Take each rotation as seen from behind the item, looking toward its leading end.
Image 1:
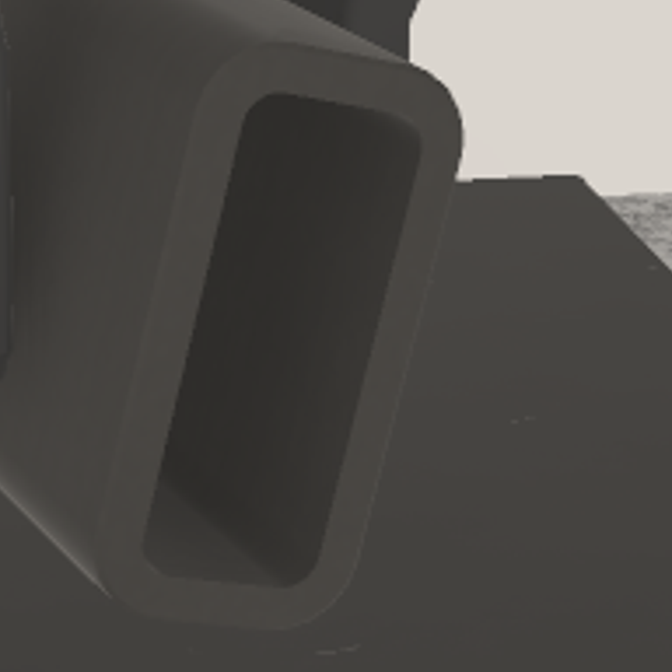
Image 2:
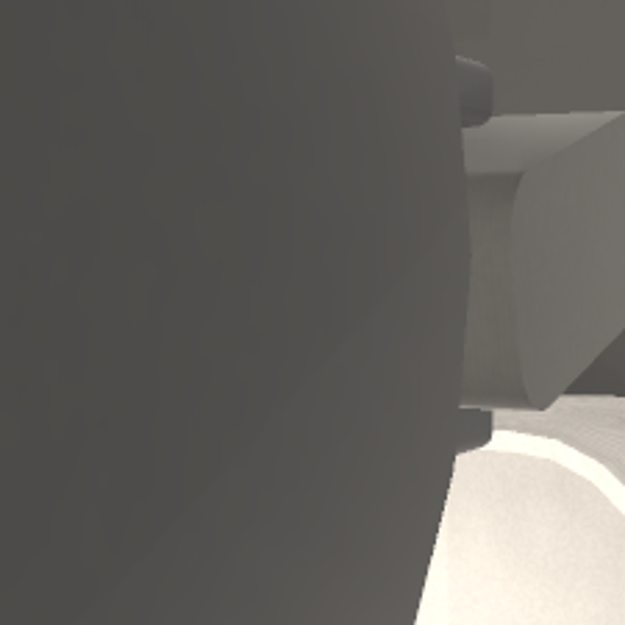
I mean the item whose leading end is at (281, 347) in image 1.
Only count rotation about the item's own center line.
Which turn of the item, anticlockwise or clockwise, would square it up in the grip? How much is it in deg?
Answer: clockwise, 14 degrees

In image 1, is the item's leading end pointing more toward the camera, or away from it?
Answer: toward
